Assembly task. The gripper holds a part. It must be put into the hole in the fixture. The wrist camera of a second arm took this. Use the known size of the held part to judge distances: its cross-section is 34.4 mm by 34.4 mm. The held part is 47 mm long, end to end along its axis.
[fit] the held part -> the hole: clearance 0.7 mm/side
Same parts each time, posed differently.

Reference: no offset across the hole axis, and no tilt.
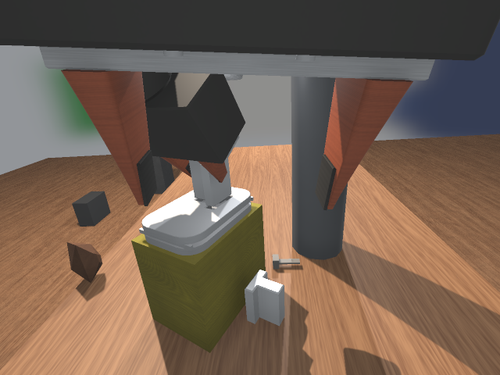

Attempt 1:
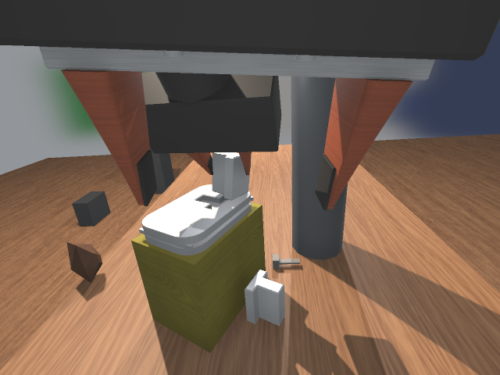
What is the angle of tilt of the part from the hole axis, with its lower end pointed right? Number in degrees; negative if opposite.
-8

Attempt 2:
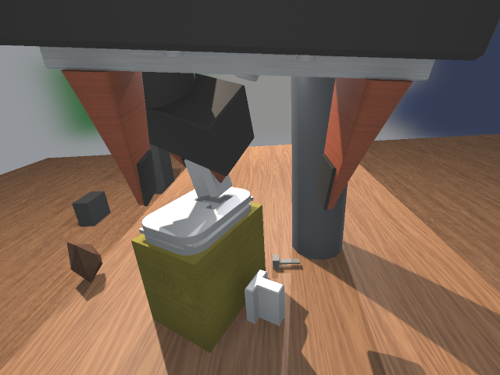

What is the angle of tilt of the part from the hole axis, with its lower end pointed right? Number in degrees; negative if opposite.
12

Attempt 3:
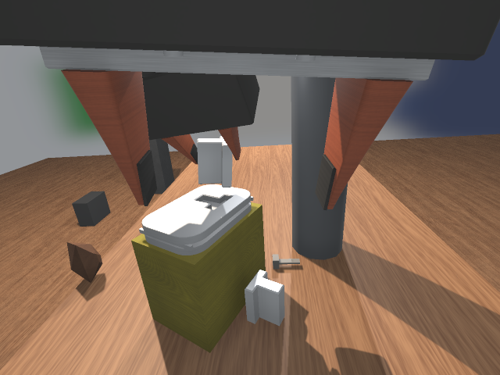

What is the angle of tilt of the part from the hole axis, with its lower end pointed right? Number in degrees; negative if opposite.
-6

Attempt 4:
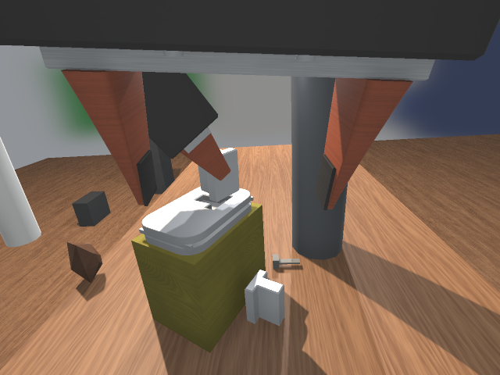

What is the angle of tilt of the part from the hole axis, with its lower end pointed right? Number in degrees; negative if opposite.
-1

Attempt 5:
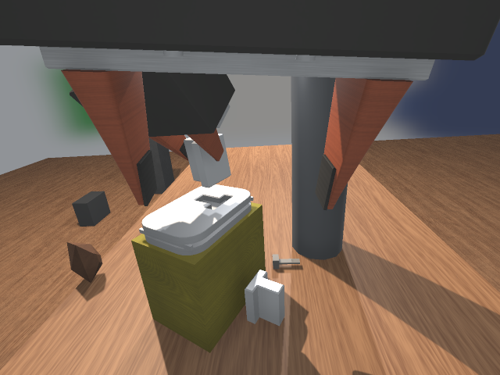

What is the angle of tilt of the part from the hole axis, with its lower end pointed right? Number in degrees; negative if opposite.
5

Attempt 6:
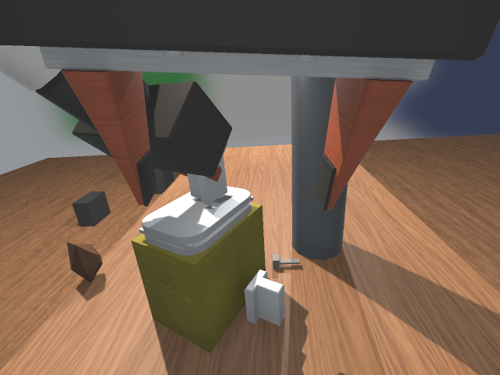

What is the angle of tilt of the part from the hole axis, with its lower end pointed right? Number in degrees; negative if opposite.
1

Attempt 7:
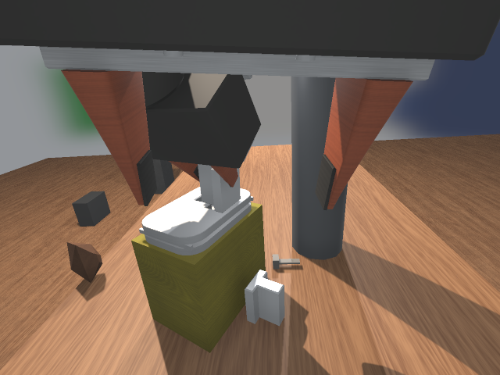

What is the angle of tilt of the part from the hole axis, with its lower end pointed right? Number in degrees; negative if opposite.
-2
